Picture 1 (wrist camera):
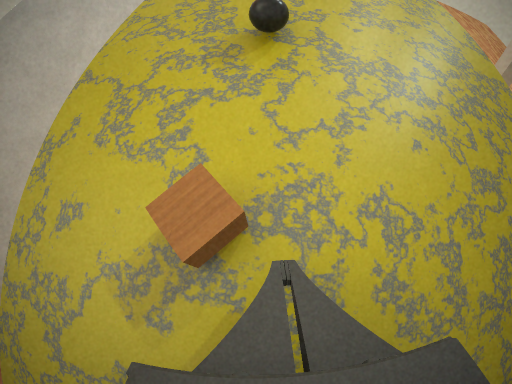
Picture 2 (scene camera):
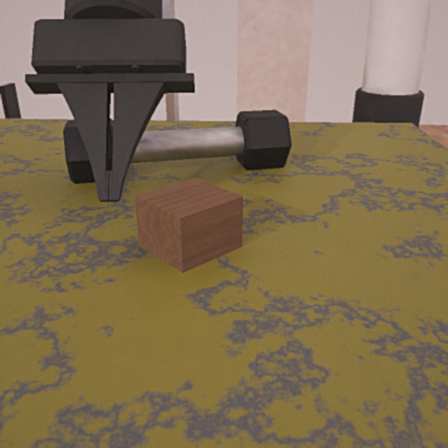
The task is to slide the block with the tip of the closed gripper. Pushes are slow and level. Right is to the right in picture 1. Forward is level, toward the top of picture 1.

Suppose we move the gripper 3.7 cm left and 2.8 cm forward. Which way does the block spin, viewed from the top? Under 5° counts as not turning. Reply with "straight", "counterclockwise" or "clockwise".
counterclockwise

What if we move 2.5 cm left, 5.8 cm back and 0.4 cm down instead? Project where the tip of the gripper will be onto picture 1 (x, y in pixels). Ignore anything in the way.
(238, 362)
